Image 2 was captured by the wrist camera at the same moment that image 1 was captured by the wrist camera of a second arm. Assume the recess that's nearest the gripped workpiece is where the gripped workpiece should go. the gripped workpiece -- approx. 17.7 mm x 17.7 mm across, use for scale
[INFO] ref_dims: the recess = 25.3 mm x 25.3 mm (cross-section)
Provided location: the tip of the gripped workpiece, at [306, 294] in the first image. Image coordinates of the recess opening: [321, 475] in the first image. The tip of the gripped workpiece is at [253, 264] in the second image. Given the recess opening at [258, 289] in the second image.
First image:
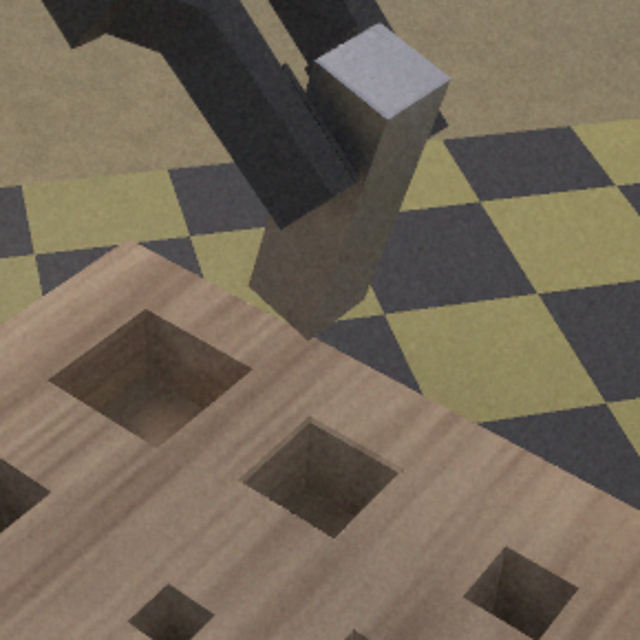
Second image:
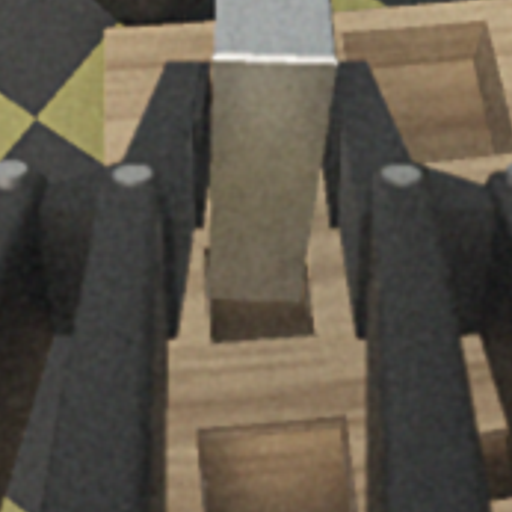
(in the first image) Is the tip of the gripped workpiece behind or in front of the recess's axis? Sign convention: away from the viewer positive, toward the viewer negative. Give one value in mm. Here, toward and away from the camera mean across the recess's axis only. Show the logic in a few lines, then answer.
The first image: leading end at [306, 294], recess at [321, 475]
The second image: leading end at [253, 264], recess at [258, 289]
Let g be the gap along the axis, d the offset away from the first image's camera, and s the offset to the right in the first image
s ≈ -6.3 mm
In the first image it looks 37.0 mm out along the axis: 0.69 g + 0.72 d + 0.01 s = 37.0
In the second image it looks 5.2 mm out along the axis: 0.28 g - 0.58 d + 0.76 s = 5.2
Solving: g = 47.7 mm, d = 5.8 mm
Answer: 5.8
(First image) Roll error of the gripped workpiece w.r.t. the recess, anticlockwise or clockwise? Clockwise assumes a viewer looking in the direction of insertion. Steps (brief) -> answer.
Across its leading end, its midline runs from [278, 269] to [334, 319]
Matched to the recess, that would run from [275, 270] to [336, 317]
So it's rolled about 5° clockwise
Answer: Clockwise
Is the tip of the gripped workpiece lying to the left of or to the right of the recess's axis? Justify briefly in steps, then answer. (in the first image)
Leading end at [306, 294], recess at [321, 475]
Gap along the axis ≈ 47.3 mm
Pushed straight in, it lands at [295, 454]
Its miss has a component of 27.8 px to the left
Scale that way ≈ 4.4 px/mm
Offset = 27.8 / 4.4 = 6.3 mm
Answer: Left
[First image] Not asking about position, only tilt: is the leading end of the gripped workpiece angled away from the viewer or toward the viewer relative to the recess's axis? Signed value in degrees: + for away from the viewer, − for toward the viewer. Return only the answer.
12
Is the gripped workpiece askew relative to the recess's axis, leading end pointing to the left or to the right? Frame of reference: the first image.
Left
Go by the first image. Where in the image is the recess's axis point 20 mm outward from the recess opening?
[327, 410]
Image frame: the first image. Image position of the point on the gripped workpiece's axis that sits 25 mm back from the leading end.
[332, 218]
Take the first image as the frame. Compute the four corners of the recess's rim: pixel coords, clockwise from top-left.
[243, 480], [310, 419], [399, 470], [334, 535]
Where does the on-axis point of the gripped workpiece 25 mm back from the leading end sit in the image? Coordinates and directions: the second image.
[260, 188]
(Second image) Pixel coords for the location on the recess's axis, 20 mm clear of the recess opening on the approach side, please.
[257, 265]
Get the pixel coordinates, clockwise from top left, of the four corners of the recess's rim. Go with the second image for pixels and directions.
[204, 246], [304, 238], [315, 333], [211, 342]
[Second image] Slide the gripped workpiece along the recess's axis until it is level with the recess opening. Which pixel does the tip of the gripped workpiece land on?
[256, 322]
